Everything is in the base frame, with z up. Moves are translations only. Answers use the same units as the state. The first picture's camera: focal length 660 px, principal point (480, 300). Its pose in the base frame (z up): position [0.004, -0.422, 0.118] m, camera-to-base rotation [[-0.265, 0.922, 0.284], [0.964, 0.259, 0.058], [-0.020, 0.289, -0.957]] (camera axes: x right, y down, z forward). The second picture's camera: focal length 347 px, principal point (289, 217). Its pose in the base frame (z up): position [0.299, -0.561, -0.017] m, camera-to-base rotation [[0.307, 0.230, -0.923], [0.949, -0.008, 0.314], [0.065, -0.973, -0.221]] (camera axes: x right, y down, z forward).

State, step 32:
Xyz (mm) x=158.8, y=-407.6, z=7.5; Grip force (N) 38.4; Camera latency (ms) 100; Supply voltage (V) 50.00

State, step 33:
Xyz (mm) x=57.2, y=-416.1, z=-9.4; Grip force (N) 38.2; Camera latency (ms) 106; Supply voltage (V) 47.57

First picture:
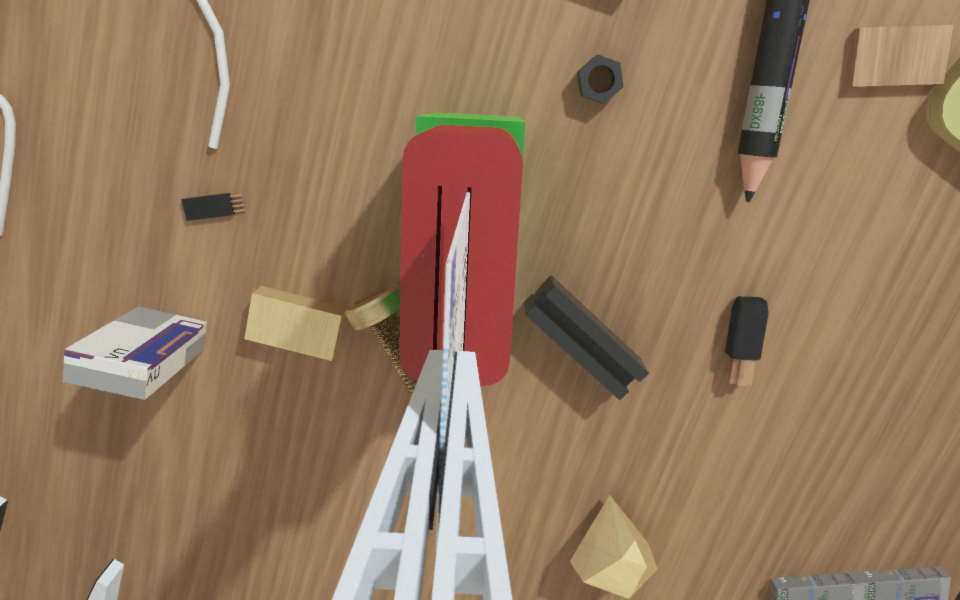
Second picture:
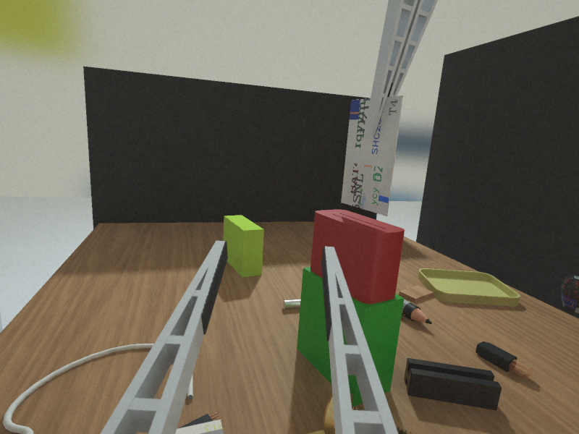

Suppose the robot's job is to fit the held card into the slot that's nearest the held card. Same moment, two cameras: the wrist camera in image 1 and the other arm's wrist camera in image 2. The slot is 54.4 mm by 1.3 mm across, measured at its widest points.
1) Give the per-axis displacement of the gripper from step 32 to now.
x=-101.6, y=-8.5, z=-16.9
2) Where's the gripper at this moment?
x=57.2, y=-416.1, z=-9.4
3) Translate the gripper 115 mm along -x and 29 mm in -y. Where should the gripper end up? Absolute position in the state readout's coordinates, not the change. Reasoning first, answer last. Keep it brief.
Now at x=57.2, y=-416.1, z=-9.4
Move by x=-115.0, y=-29.0, z=0.0
x: 57.2 - 115.0 = -57.8
y: -416.1 - 29.0 = -445.1
z: -9.4 + 0.0 = -9.4
=> x=-57.8, y=-445.1, z=-9.4
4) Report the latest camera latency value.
106 ms
